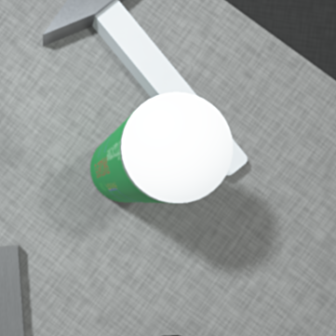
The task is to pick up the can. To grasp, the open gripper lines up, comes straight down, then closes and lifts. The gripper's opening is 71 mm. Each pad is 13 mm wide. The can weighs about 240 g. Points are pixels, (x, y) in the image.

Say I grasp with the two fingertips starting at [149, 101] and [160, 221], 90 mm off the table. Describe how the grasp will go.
It's held firmly, and lifts cleanly.
